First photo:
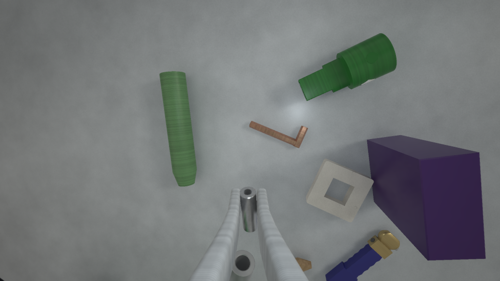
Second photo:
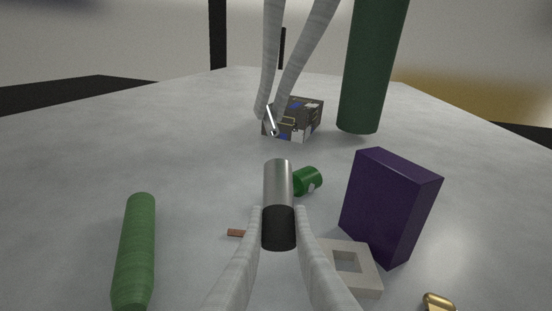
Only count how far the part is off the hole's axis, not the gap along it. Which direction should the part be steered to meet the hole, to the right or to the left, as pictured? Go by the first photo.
It should be steered to the right.

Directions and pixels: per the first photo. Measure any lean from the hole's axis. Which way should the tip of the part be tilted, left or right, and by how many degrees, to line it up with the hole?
Left, 13 degrees

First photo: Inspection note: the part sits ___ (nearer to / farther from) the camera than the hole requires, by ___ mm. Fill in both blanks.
Farther from, 4.8 mm

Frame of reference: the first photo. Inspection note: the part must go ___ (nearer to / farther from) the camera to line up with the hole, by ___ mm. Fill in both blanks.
Nearer to, 4.8 mm

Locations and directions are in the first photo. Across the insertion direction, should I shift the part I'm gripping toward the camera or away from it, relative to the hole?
I should shift it toward the camera.

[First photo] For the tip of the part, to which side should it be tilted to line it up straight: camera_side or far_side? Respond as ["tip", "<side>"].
["tip", "far_side"]
